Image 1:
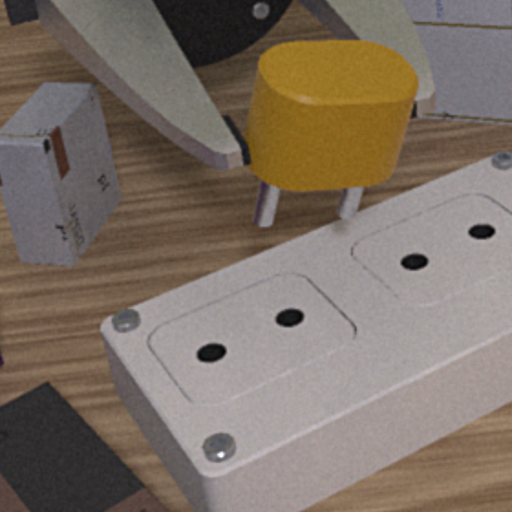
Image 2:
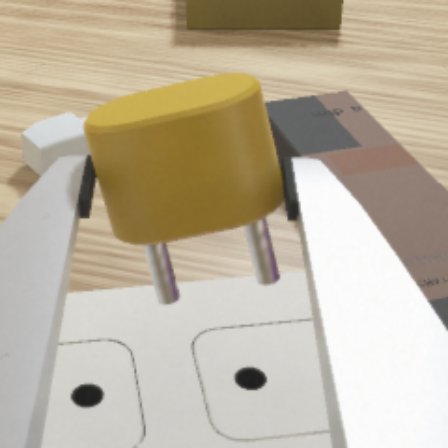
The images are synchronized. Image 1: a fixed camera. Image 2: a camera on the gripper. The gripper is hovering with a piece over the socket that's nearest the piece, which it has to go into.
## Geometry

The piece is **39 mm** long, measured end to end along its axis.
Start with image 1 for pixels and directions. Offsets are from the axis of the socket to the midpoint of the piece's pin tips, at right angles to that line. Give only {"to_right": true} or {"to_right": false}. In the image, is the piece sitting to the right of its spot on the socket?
{"to_right": true}

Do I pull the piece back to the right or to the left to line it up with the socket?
left

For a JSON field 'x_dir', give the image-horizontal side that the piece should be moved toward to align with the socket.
left

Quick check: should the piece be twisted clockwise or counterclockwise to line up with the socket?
counterclockwise

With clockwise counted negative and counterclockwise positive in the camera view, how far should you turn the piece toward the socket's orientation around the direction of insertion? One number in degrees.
+10°

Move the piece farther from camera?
No

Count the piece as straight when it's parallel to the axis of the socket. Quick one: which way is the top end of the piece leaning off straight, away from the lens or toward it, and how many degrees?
Toward the lens, 8°

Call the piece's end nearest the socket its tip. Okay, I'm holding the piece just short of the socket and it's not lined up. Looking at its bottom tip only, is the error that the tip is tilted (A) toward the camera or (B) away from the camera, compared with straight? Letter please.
B

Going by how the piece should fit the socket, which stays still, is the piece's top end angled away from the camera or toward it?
The top end is angled 8 degrees toward the camera.

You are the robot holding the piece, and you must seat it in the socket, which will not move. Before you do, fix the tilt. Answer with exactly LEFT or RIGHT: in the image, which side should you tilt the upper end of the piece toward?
LEFT
